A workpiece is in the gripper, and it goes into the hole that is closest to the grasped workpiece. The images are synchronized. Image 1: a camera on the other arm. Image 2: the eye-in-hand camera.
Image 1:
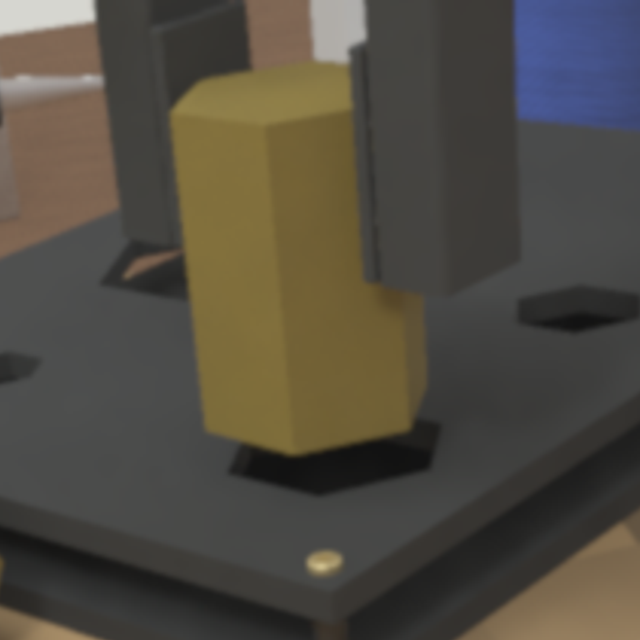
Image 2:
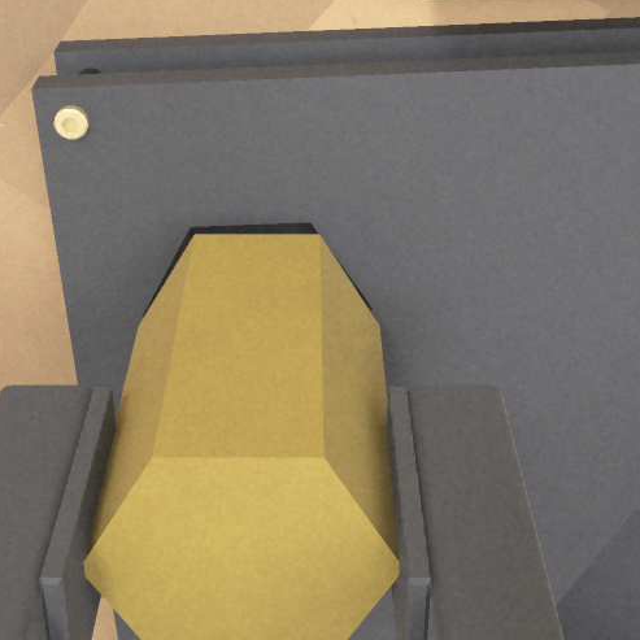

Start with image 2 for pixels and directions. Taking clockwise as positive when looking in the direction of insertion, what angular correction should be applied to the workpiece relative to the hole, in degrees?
-3°

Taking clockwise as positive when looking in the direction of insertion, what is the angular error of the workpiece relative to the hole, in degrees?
3°

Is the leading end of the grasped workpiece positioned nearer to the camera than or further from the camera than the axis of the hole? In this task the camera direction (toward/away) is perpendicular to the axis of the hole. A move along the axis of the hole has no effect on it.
Nearer

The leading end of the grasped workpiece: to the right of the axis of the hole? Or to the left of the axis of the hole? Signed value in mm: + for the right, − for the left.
1

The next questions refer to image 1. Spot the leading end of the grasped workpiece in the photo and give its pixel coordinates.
[317, 407]

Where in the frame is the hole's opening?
[335, 448]

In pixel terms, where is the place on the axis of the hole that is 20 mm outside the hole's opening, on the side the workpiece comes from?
[326, 331]

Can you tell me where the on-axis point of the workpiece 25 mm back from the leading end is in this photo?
[305, 256]

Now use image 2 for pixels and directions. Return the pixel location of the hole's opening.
[257, 312]

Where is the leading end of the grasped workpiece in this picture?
[259, 325]

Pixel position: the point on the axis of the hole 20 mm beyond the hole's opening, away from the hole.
[251, 387]

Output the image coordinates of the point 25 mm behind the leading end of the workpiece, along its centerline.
[251, 428]

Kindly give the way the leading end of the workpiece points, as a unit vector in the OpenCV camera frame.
[0.00, -0.41, 0.91]

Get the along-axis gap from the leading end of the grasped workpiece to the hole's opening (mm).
8 mm

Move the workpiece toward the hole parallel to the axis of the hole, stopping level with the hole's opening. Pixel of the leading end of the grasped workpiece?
[261, 298]

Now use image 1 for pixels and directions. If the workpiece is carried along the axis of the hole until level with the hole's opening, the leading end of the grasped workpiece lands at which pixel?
[321, 453]
